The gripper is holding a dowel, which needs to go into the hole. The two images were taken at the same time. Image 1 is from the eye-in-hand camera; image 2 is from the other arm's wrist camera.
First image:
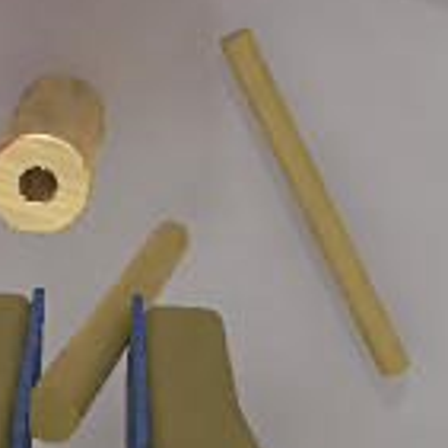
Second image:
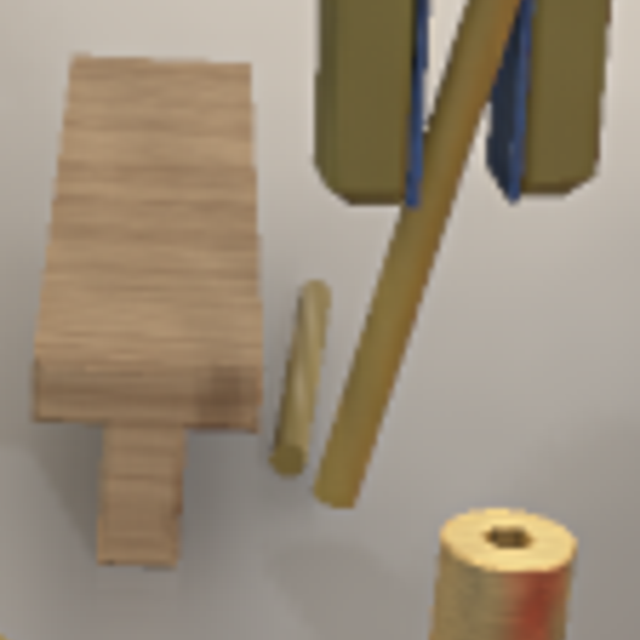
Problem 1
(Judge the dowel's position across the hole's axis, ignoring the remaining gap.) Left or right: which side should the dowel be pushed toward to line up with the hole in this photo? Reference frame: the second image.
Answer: right
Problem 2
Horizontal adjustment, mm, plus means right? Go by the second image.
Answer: 17.1 mm
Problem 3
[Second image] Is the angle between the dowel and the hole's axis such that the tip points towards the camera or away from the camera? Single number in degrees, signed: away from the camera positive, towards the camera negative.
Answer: 4
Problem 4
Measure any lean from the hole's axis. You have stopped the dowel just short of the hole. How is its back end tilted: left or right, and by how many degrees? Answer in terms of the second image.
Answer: Right, 11°
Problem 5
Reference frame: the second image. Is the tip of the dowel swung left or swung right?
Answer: It's swung left.
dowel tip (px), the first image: (170, 239)
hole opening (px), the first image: (37, 185)
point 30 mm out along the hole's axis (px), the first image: (2, 289)
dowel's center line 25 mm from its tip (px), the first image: (127, 301)
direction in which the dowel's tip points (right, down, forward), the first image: [0.33, -0.16, 0.93]
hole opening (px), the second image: (509, 537)
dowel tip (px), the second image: (334, 496)
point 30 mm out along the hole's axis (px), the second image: (544, 244)
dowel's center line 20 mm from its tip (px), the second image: (391, 317)
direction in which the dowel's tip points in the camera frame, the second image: [-0.22, 0.80, 0.56]
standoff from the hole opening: 2.6 mm
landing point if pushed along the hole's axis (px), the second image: (331, 520)
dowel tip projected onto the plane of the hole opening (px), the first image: (171, 231)
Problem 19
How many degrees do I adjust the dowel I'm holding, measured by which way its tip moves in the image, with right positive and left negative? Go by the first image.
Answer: -10°
